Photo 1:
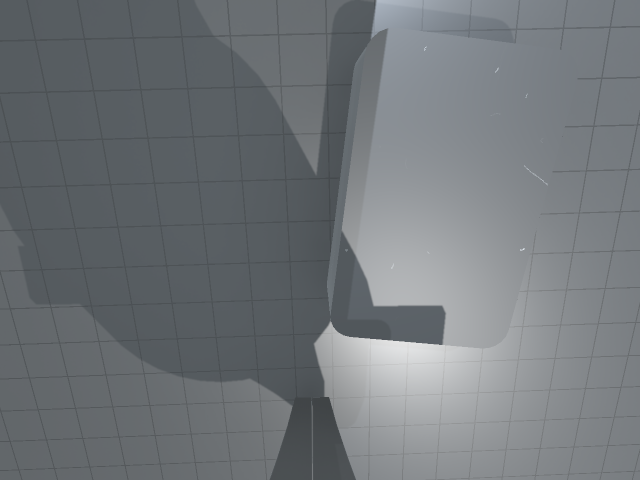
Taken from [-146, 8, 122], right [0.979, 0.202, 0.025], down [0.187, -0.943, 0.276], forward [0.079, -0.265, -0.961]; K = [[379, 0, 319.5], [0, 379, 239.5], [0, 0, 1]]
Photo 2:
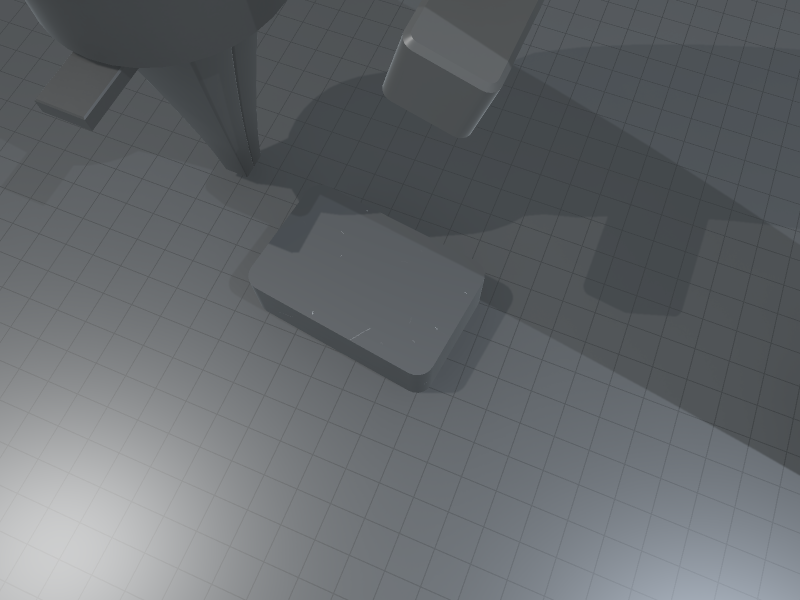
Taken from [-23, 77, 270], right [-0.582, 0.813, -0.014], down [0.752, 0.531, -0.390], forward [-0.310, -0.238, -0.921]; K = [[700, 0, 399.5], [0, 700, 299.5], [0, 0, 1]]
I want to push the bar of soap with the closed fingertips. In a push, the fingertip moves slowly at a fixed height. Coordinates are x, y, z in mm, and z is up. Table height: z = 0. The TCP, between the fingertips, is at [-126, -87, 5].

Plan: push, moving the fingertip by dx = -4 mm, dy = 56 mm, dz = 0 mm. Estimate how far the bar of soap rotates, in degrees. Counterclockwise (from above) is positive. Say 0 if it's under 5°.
-11

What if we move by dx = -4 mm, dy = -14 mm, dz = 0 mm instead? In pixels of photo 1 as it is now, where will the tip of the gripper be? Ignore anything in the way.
[295, 437]

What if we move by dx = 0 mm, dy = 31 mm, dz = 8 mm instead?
[330, 346]
